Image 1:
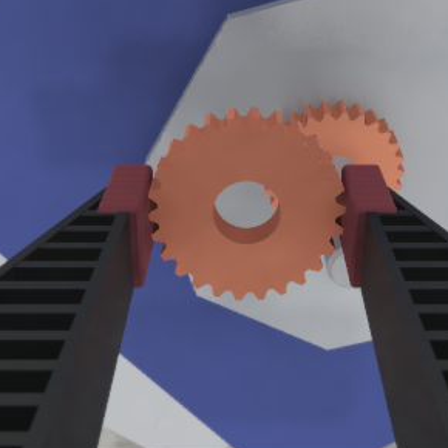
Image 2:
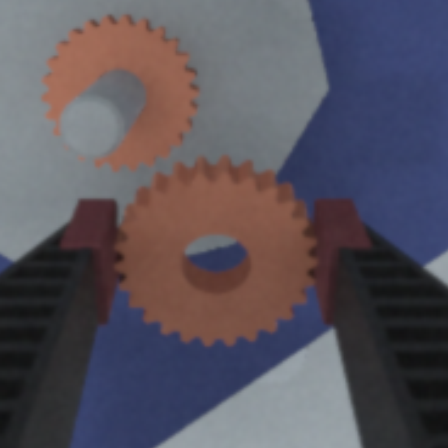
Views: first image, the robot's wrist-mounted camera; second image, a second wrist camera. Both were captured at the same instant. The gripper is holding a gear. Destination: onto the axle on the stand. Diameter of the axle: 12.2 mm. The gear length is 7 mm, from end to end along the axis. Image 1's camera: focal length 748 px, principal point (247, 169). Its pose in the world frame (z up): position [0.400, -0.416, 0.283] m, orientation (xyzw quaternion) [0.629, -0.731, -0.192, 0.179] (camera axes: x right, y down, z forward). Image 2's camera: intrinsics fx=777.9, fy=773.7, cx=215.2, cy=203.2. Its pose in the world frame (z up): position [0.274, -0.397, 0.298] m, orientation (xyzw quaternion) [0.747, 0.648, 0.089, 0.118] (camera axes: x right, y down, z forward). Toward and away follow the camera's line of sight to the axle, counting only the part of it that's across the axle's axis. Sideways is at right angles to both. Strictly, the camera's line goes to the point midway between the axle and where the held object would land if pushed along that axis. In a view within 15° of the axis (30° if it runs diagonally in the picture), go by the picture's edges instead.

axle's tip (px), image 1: (355, 269)
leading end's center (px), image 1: (246, 198)
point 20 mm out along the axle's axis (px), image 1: (370, 334)
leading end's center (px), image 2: (216, 243)
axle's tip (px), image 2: (90, 128)
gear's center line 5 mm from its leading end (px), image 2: (216, 257)
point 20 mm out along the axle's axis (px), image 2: (69, 153)
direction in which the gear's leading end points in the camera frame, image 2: [0.01, -0.46, 0.89]
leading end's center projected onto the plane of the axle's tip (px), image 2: (216, 236)
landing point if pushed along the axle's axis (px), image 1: (246, 186)
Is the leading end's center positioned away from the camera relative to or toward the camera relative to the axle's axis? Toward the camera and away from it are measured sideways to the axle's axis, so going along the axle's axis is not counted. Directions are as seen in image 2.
away
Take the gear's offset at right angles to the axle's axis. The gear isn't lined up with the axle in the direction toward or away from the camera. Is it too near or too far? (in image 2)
Too far
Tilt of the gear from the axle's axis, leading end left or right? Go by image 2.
left
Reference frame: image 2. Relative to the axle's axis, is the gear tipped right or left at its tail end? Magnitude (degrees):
4 degrees right
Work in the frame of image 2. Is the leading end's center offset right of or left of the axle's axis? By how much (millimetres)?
29.2 mm right
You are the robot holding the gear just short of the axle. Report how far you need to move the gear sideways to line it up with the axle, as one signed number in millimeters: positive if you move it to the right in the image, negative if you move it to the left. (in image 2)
-29.2 mm
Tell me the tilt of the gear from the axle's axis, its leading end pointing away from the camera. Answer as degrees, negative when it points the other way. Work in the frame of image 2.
-10
